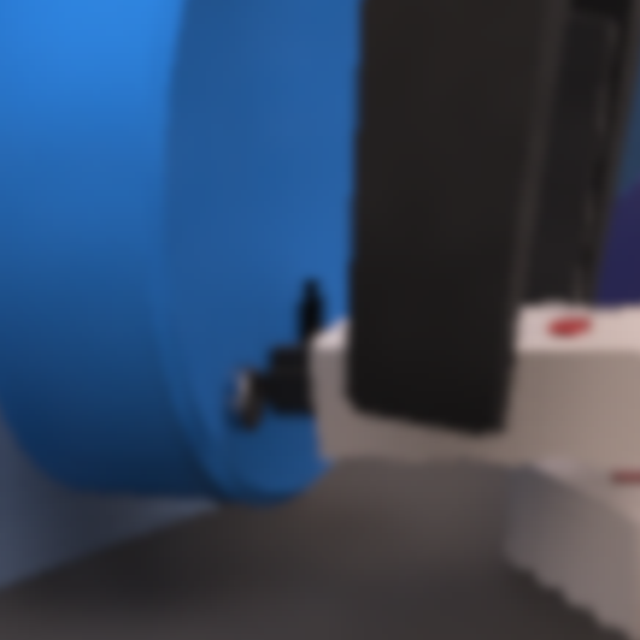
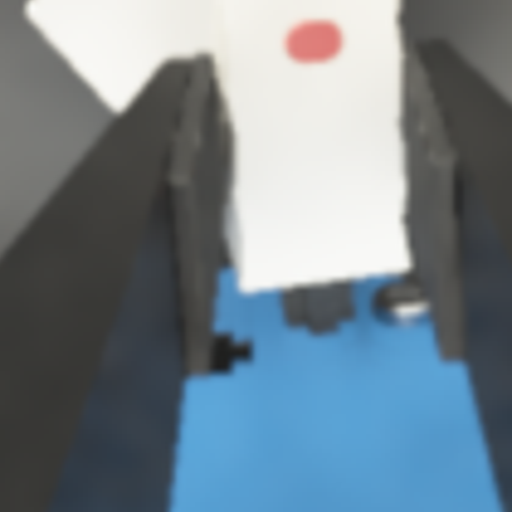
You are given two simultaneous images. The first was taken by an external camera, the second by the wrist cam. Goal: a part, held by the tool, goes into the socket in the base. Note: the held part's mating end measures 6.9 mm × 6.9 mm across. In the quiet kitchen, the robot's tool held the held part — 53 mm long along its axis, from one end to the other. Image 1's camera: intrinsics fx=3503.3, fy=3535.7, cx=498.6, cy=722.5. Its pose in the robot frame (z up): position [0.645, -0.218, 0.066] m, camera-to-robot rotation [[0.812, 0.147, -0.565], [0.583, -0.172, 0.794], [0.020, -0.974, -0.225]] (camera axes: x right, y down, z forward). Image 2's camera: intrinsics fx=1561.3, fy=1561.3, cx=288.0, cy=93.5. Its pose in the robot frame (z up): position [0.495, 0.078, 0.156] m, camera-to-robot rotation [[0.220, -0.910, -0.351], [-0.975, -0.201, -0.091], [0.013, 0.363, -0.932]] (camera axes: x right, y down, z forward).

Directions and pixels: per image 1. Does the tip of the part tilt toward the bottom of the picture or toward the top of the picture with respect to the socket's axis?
Down
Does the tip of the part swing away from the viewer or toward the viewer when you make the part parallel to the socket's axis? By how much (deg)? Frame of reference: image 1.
1° toward
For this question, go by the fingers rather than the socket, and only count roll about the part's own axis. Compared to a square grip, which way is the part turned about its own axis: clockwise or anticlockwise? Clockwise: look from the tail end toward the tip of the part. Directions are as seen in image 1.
Anticlockwise
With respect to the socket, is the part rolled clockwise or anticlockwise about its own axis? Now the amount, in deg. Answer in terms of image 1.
9° anticlockwise
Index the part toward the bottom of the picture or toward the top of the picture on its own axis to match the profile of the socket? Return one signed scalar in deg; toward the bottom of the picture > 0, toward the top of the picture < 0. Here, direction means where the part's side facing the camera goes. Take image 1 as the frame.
-9
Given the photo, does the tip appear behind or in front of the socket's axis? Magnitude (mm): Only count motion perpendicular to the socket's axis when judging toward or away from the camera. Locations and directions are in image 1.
9.8 mm in front
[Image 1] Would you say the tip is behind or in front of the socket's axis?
In front
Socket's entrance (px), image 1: (311, 318)
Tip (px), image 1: (274, 379)
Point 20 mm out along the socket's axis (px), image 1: (493, 329)
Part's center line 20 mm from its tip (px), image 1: (459, 382)
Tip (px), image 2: (318, 317)
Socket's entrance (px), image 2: (211, 353)
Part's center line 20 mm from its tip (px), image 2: (309, 137)
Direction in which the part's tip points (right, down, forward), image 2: [0.05, 0.91, 0.41]
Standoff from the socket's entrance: 0.3 mm
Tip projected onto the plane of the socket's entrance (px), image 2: (318, 320)
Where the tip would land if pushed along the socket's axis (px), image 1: (271, 379)
